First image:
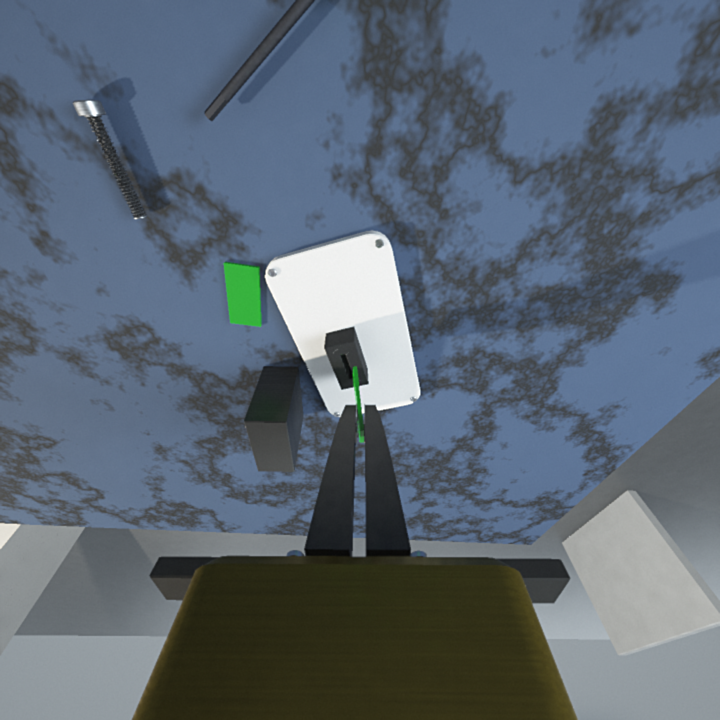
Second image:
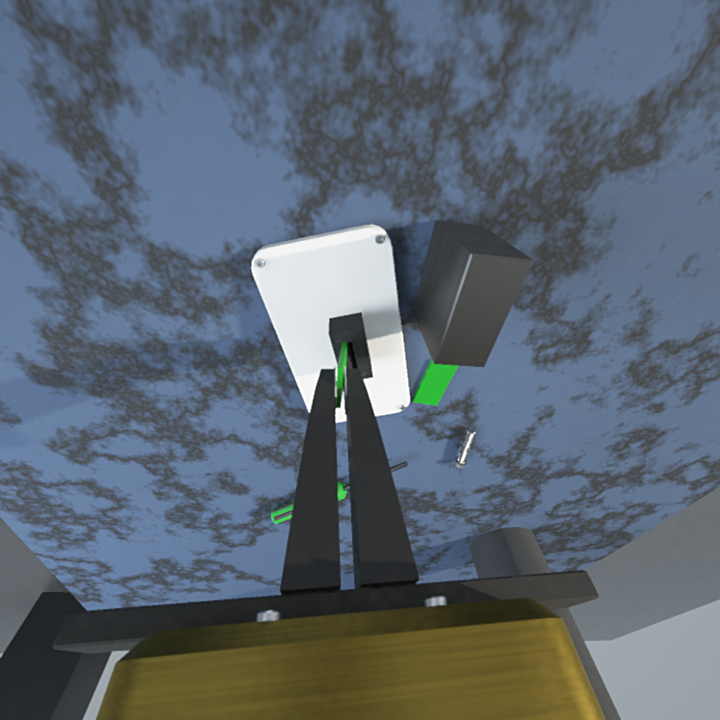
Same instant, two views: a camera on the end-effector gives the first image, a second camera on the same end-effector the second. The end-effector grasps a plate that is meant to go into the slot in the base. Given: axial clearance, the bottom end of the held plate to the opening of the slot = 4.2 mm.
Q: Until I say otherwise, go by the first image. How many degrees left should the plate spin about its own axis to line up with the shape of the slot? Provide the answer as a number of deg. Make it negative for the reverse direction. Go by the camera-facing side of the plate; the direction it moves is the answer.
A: 14
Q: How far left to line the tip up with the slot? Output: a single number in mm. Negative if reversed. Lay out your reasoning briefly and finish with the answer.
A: Tip at [355, 374], slot at [347, 367]
Gap along the axis ≈ 4.2 mm
Pushed straight in, it lands at [354, 370]
Its miss has a component of 7.5 px right
Scale that way ≈ 1.71 px/mm
Offset = 7.5 / 1.71 = 4.4 mm
Answer: 4.4
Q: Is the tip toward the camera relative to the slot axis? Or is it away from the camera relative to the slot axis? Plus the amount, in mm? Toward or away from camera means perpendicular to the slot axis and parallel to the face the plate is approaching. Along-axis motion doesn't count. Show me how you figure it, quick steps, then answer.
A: The first image: tip at [355, 374], slot at [347, 367]
The second image: tip at [344, 358], slot at [352, 357]
Let g be the gap along the axis, d the offset away from the first image's camera, and s the offset to the right in the first image
s ≈ 4.4 mm
In the first image it looks 4.1 mm out along the axis: 0.63 g + 0.78 d - 0.02 s = 4.1
In the second image it looks 0.4 mm out along the axis: 0.6 g - 0.8 d - 0.11 s = 0.4
Solving: g = 4.2 mm, d = 2.0 mm
Answer: away, 2.0 mm
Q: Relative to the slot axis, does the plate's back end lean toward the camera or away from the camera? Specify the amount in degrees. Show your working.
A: If it were straight, the plate would be seen about 40° from end-on
It's seen about 59° from end-on
Its back end leans 59 - 40 = 19° away from the camera, so its tip points toward the camera
Answer: away, 19°
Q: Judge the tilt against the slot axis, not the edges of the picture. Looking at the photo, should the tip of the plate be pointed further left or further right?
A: It should be pointed further right.
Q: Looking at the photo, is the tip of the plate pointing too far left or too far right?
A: It's pointing too far left.
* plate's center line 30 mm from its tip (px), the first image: [360, 423]
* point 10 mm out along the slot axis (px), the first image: [347, 378]
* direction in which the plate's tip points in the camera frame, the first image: [-0.11, -0.82, 0.56]
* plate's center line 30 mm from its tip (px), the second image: [340, 381]
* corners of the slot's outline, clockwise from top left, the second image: [345, 343], [351, 342], [358, 370], [352, 371]
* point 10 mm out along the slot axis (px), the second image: [353, 369]
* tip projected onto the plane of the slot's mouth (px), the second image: [344, 353]
